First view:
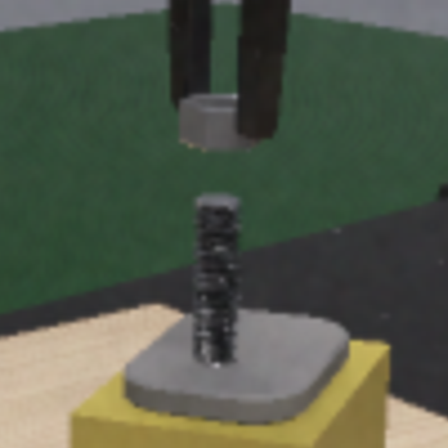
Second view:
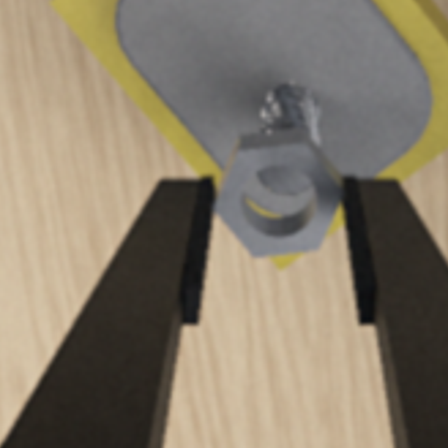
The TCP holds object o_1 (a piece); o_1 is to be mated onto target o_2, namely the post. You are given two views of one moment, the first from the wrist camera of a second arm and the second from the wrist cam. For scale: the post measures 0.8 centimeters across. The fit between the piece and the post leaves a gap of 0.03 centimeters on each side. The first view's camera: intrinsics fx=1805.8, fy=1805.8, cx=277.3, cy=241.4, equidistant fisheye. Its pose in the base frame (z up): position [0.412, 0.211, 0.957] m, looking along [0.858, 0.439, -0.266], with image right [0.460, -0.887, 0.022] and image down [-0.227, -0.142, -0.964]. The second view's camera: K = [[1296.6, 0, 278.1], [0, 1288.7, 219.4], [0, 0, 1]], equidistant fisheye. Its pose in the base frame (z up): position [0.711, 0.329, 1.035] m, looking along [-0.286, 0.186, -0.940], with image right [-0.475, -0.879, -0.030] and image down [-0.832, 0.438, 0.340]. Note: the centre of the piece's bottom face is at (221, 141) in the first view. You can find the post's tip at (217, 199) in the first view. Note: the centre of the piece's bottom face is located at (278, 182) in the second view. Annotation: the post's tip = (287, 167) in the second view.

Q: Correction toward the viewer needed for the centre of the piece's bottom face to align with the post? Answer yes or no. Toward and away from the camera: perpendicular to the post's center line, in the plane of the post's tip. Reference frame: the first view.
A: Yes

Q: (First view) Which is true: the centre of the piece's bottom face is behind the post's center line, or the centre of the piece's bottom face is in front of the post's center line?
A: Behind

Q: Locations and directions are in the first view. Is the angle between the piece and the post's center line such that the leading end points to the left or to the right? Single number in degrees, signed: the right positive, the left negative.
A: -1
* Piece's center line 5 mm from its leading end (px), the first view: (222, 112)
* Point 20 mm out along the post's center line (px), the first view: (219, 83)
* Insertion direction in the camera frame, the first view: [-0.02, 0.96, 0.27]
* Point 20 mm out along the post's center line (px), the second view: (283, 222)
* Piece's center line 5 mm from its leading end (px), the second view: (278, 196)
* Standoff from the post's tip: 10 mm
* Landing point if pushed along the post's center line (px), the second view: (280, 157)
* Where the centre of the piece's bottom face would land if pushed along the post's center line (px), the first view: (220, 197)

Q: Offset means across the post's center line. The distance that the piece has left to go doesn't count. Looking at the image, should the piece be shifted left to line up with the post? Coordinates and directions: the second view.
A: No

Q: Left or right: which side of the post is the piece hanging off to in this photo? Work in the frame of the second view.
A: left
